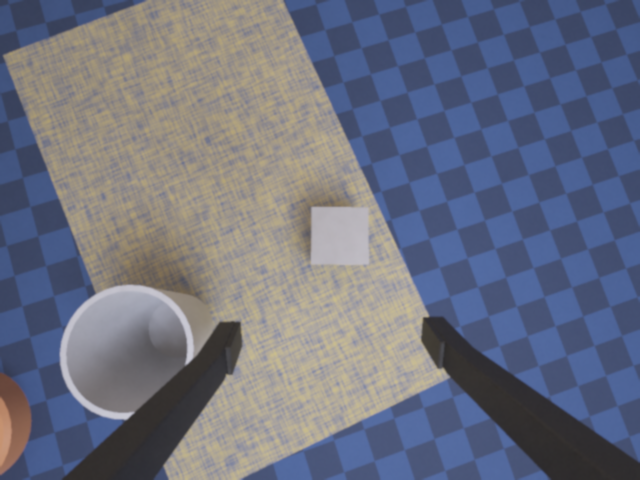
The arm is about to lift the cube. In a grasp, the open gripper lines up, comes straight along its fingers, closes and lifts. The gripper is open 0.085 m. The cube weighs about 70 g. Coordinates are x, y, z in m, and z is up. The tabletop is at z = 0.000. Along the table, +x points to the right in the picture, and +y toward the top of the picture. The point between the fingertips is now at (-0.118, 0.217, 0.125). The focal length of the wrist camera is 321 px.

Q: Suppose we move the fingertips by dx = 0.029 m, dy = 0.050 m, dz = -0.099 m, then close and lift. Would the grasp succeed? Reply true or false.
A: true
